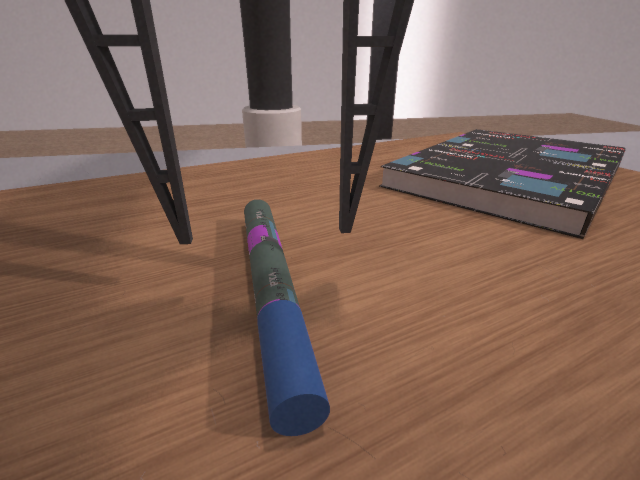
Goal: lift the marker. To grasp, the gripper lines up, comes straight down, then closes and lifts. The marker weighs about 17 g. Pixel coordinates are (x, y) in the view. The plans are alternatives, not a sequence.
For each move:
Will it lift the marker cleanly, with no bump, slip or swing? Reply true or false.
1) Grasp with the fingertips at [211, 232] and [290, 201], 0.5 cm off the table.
false
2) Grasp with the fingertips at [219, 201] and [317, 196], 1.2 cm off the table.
false
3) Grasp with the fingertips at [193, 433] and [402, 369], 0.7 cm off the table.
true
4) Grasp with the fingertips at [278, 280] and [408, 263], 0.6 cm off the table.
false
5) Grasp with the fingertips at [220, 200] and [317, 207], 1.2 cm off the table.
false
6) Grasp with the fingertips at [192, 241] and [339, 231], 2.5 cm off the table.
false
